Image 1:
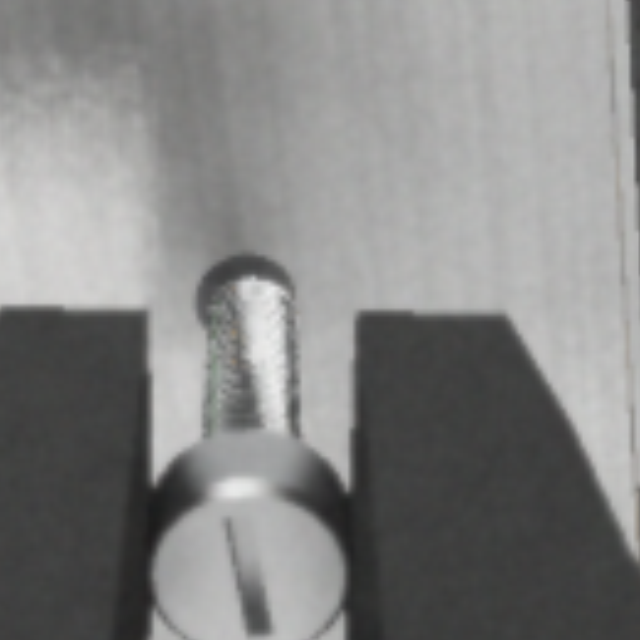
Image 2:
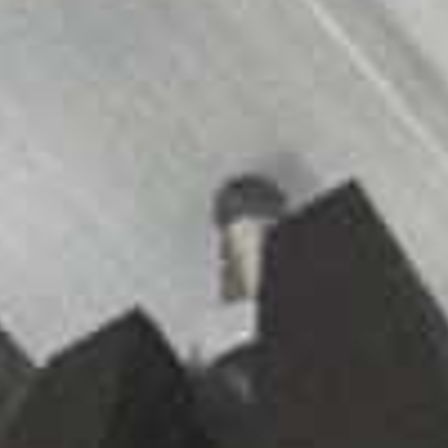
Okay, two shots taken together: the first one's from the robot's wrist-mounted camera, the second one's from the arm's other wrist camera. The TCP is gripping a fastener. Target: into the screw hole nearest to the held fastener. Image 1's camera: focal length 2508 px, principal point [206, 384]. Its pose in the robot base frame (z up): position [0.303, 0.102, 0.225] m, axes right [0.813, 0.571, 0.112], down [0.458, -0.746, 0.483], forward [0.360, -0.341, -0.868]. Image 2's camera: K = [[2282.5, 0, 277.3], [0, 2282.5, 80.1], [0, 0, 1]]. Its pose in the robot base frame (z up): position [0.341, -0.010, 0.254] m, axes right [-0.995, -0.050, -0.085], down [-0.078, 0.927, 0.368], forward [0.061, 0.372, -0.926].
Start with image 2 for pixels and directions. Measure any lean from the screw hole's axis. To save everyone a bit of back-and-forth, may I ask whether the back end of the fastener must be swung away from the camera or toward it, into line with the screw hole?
Away
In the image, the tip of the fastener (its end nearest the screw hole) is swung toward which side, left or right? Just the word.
left
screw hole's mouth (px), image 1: [245, 300]
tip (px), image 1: [252, 317]
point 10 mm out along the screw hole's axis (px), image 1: [269, 388]
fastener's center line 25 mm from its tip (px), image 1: [248, 575]
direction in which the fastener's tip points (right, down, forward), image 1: [0.02, -0.48, 0.88]
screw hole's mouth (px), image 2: [250, 210]
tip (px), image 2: [255, 247]
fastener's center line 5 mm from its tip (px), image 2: [256, 274]
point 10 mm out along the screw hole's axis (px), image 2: [236, 271]
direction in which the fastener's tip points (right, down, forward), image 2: [-0.03, -0.30, 0.95]
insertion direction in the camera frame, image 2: [0.09, -0.37, 0.93]
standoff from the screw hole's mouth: 4 mm
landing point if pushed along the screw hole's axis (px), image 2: [260, 221]
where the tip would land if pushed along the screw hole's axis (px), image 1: [242, 281]
